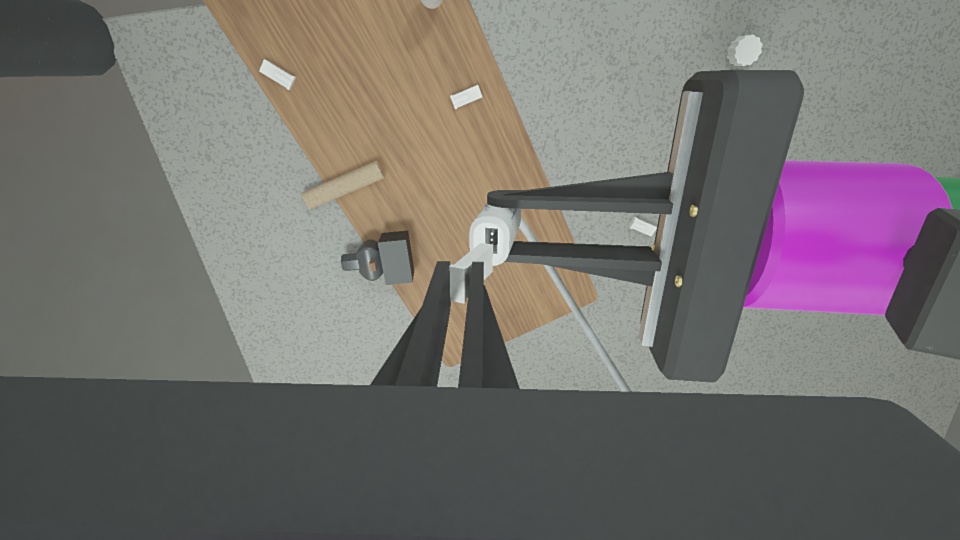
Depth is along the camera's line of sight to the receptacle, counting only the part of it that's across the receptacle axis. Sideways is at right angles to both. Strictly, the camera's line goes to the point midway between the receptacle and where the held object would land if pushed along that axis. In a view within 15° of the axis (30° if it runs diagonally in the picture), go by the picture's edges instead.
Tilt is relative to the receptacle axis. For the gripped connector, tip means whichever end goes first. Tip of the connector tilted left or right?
Right

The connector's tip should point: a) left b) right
a

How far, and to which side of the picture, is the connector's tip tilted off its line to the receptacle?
10° to the right

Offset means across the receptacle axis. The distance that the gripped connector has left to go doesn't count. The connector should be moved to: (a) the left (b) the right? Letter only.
a

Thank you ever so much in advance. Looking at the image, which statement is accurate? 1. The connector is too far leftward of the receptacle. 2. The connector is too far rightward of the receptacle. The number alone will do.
2

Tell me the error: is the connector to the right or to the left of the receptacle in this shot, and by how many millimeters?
To the right, 1.5 millimeters
